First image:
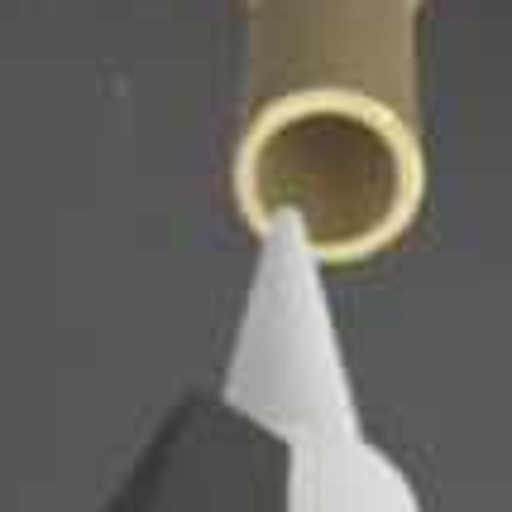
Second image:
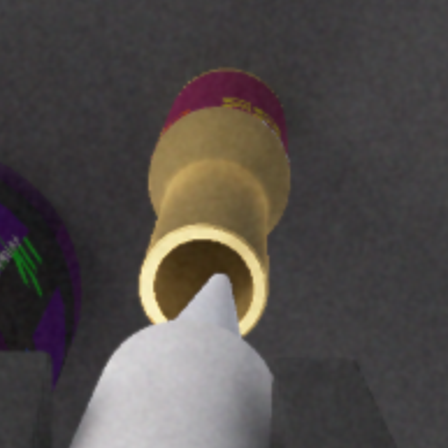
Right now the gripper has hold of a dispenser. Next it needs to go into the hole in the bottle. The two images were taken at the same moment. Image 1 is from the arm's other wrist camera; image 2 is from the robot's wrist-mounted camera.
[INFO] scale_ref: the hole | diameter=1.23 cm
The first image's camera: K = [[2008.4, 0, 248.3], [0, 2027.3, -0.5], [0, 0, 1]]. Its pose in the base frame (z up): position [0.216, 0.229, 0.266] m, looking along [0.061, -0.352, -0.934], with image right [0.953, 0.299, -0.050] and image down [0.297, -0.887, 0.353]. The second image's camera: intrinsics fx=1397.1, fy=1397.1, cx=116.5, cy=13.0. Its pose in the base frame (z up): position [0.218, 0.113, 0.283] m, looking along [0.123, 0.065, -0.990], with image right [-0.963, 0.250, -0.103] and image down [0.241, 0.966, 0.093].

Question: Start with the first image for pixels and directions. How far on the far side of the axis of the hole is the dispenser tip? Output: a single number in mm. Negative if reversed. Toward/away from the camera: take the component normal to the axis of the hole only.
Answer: 1.0
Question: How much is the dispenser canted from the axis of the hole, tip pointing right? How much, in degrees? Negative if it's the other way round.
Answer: -2
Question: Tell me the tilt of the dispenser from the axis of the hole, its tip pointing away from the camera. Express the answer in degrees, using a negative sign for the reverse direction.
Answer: -1
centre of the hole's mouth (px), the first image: (326, 179)
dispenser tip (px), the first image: (286, 221)
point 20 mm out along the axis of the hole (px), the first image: (322, 298)
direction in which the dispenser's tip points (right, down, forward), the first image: [0.02, -0.38, 0.93]
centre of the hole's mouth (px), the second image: (203, 287)
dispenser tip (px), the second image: (220, 283)
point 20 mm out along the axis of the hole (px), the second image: (195, 340)
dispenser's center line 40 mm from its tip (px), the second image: (188, 407)
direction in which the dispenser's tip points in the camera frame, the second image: [0.14, -0.09, 0.99]
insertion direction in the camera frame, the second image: [0.10, -0.09, 0.99]
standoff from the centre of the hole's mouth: 6.1 mm
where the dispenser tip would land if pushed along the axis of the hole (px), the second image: (221, 269)
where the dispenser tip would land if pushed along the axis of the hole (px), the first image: (288, 187)
